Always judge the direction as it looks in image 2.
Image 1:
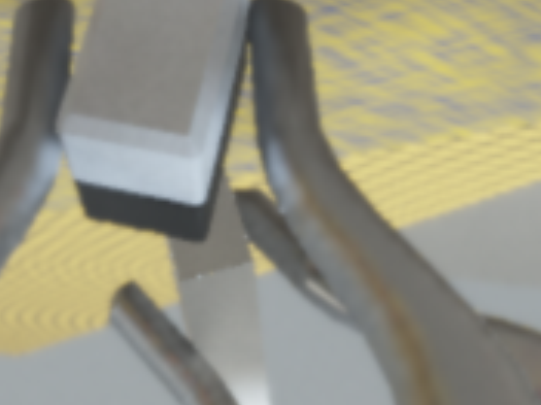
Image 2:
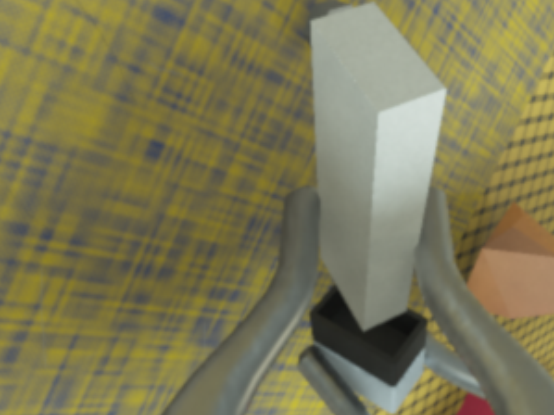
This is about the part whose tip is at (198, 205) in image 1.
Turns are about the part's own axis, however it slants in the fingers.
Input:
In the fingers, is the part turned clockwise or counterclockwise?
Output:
counterclockwise
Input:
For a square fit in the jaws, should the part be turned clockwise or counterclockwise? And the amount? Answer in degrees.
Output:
27 degrees clockwise
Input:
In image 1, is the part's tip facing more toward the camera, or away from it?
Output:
toward
